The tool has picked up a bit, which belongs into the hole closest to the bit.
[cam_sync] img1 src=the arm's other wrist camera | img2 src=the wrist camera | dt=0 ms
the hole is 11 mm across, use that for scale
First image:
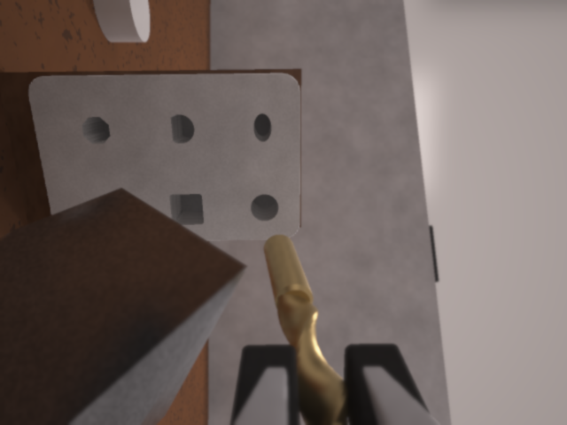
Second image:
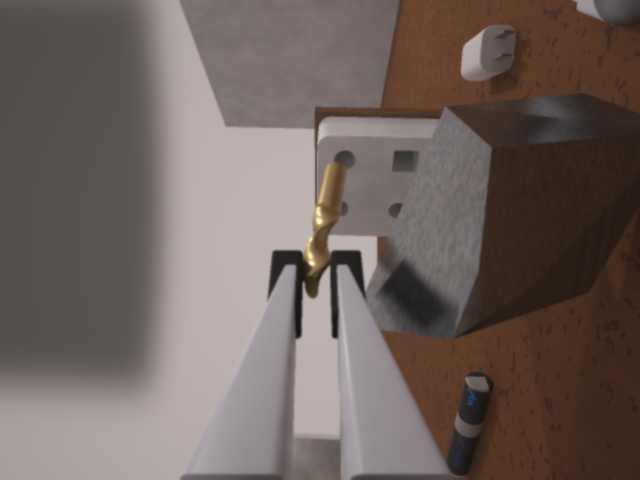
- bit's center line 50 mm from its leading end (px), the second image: [322, 236]
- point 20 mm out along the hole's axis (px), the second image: [344, 182]
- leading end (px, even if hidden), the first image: [278, 246]

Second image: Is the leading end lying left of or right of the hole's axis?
left

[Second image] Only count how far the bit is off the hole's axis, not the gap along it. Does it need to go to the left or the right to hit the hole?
right
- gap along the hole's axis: 22.8 mm
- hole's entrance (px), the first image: [264, 207]
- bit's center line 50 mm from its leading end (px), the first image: [305, 338]

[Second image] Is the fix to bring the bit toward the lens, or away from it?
Away from the lens, 7.6 mm.
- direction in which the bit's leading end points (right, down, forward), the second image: [0.13, -0.60, 0.78]
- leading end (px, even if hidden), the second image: [336, 171]

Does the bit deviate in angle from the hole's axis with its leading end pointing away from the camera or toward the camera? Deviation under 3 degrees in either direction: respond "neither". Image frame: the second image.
away

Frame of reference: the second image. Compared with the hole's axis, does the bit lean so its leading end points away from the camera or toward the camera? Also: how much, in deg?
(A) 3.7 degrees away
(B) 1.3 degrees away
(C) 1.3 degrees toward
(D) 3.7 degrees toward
A
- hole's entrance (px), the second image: [344, 160]
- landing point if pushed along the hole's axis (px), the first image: [276, 225]
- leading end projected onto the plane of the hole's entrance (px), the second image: [336, 146]
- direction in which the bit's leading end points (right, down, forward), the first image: [-0.13, -0.36, 0.92]
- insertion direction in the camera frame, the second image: [0.05, -0.66, 0.75]

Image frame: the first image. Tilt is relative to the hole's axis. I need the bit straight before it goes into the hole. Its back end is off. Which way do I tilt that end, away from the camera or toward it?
Toward the camera.

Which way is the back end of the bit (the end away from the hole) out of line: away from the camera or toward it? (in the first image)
Away from the camera
